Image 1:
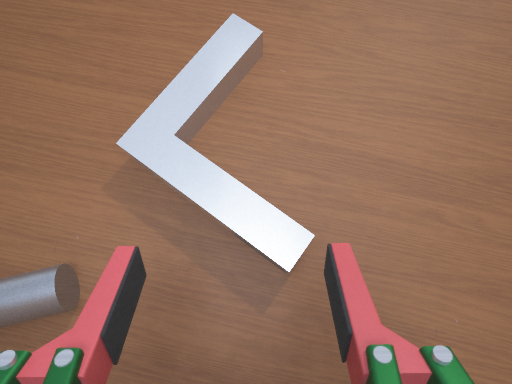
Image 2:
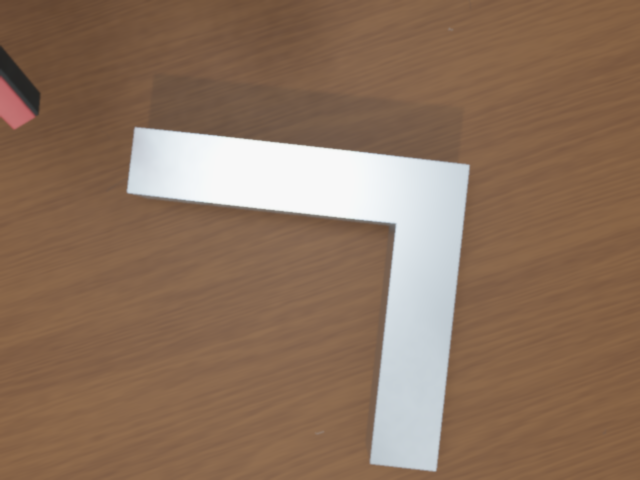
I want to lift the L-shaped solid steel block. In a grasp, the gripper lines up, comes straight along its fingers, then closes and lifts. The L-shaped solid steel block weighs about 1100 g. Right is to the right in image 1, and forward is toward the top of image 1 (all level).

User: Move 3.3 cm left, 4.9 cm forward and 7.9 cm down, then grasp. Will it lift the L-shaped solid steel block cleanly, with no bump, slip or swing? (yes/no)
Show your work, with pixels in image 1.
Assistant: Open fingertips: (137, 190) and (246, 188)
Their height above the table: 1.0 cm
Way in: a finger hits the L-shaped solid steel block at (258, 231).
Answer: no

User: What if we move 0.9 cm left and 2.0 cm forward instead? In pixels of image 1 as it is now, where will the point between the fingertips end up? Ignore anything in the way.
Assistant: (210, 207)

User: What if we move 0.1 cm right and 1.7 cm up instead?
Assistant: (232, 255)

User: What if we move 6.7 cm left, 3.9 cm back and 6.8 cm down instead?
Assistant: (116, 344)

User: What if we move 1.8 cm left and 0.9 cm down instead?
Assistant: (191, 261)

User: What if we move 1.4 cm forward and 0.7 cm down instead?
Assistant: (235, 224)

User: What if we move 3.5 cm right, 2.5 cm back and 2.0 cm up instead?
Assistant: (343, 339)

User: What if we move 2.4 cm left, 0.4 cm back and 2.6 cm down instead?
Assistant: (184, 274)
